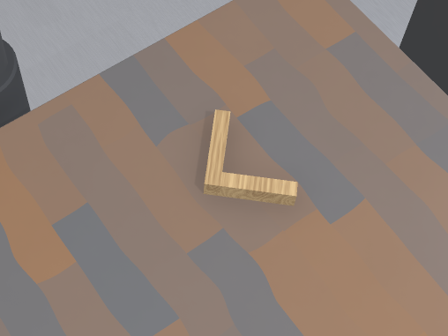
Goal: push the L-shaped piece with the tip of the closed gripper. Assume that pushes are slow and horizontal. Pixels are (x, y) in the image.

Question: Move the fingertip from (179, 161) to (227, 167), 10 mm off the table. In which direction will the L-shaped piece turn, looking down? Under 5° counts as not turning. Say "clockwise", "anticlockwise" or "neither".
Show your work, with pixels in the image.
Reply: In the image, it goes mostly right.
The center of mass is at (235, 168).
The push's line passes through the center of mass.
Pushing right, through the center of mass, slides it with almost no turn.
Answer: neither
